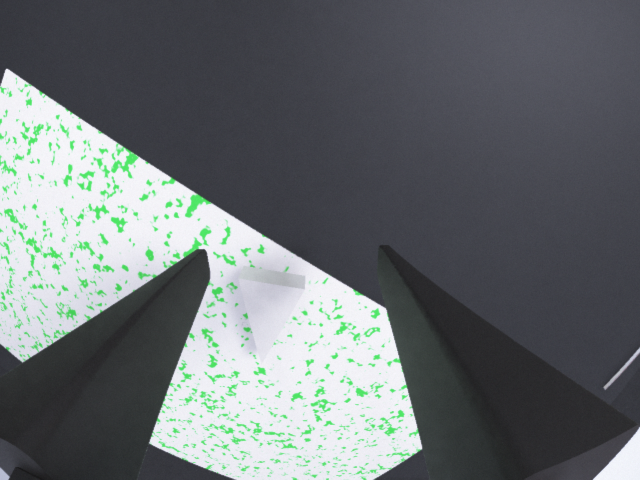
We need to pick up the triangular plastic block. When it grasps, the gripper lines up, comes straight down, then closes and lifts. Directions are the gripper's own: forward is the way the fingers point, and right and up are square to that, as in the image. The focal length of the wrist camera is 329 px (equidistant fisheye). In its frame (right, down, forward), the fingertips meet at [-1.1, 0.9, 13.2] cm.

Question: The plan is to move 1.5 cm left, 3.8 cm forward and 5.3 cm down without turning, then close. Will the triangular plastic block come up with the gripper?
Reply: Yes.
